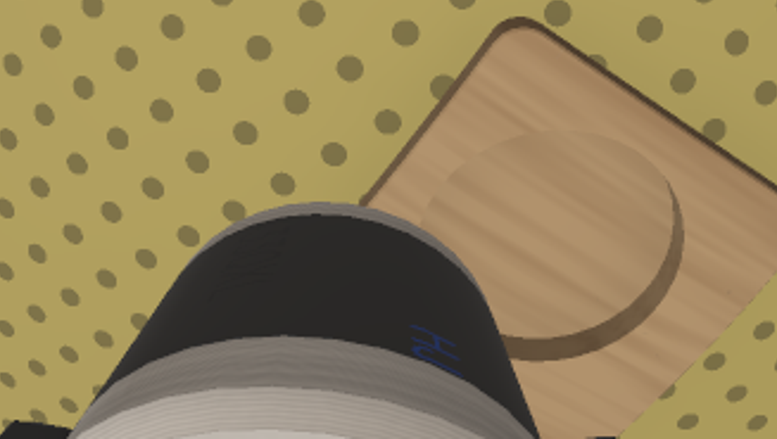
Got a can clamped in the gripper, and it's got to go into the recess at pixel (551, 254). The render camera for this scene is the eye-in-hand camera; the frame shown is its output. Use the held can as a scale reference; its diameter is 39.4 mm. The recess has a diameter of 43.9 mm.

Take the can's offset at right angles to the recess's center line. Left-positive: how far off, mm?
30 mm
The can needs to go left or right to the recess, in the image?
Right
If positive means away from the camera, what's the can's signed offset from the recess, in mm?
-5 mm
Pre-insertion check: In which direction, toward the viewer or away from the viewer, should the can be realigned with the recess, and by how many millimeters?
Away from the viewer, 5 mm
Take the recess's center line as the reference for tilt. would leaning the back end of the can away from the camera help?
yes
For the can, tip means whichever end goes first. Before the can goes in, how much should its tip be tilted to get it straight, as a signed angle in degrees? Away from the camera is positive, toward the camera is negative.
-8.9°
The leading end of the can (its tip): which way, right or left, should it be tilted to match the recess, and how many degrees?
Right, 7.0°
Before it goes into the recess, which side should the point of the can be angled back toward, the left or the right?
It should be angled back toward the right.
